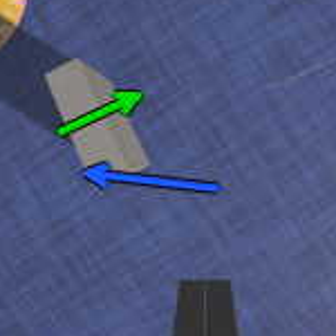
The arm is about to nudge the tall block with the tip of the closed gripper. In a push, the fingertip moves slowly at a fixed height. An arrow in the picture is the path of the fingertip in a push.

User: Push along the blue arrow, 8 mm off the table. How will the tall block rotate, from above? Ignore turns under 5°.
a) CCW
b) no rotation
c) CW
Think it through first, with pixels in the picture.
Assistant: The push goes from (215, 188) to (87, 173).
In the picture, it goes mostly left.
The center of mass is at (103, 126). Projected to the push's height, it's at (114, 128).
The push's line passes below the center of mass.
Pushing left, below the center of mass, turns it clockwise.
Answer: c
